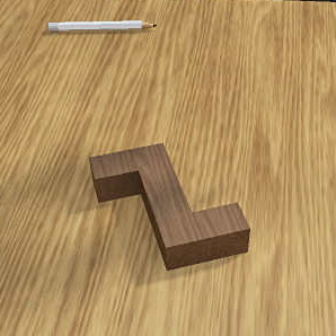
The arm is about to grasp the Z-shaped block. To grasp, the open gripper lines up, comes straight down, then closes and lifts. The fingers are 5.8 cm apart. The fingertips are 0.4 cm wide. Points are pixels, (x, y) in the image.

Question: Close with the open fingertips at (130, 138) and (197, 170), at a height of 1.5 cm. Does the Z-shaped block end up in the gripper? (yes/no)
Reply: no
